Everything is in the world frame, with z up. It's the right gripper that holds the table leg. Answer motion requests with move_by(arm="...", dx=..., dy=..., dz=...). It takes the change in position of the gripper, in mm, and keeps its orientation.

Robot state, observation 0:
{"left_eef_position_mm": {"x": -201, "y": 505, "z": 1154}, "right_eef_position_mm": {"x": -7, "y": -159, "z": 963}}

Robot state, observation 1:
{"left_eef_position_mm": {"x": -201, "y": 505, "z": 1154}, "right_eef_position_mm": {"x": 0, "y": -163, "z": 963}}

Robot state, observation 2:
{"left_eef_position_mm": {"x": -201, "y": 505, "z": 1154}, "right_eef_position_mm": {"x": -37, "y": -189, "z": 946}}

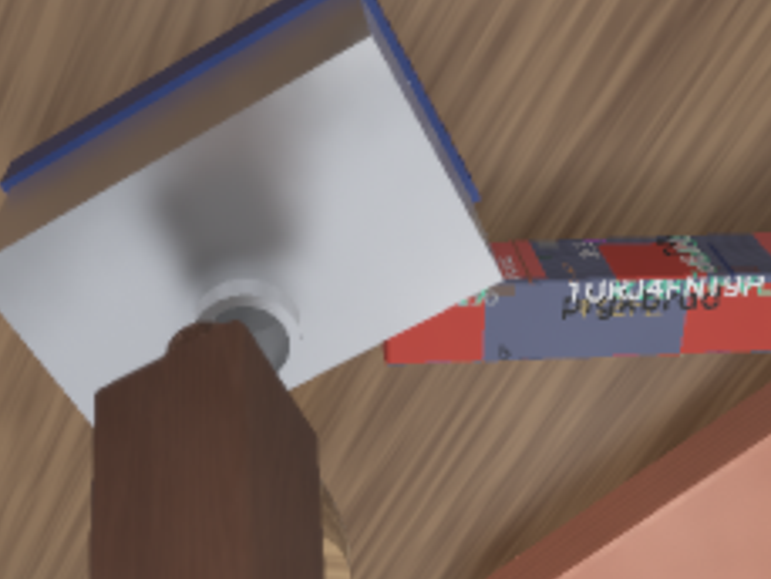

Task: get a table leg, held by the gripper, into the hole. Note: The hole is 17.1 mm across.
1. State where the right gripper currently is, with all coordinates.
{"x": -37, "y": -189, "z": 946}

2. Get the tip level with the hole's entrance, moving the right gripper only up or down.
move_by(arm="right", dx=0, dy=0, dz=-12)
